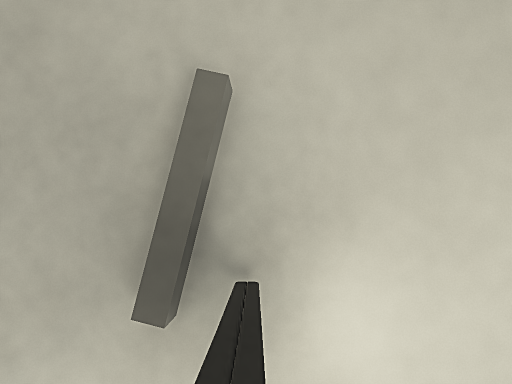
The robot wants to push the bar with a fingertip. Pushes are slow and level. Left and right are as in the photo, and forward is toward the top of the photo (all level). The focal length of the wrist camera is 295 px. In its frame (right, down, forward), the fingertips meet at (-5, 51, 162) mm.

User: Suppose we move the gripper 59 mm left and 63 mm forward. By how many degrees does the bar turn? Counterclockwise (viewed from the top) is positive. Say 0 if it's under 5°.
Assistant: -35

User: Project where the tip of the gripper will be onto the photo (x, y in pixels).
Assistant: (144, 171)
